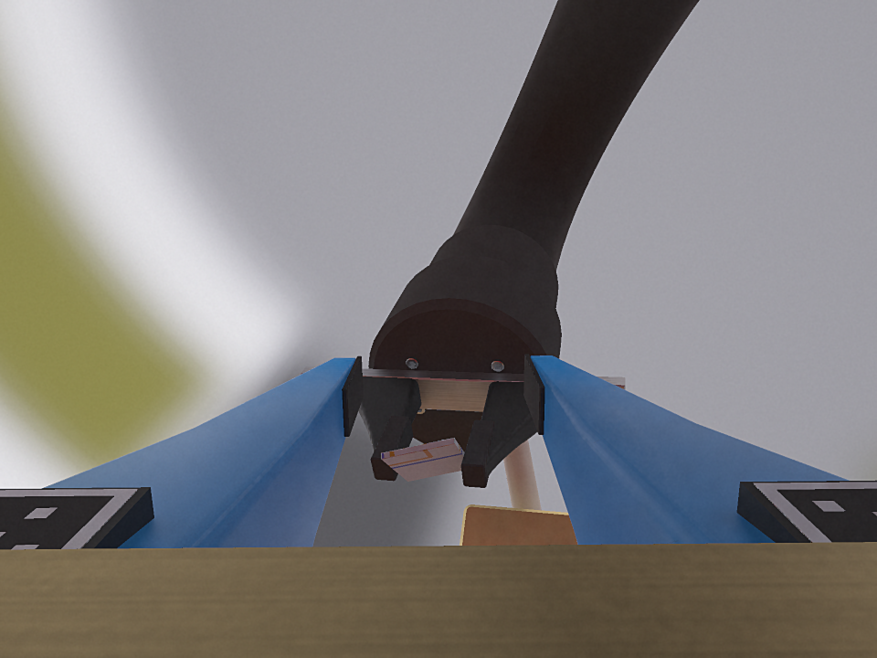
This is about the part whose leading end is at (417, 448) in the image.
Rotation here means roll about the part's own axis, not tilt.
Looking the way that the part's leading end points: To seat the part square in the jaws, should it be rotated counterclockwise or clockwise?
counterclockwise

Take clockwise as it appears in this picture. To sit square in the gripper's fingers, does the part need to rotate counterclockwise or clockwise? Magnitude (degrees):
clockwise, 15°
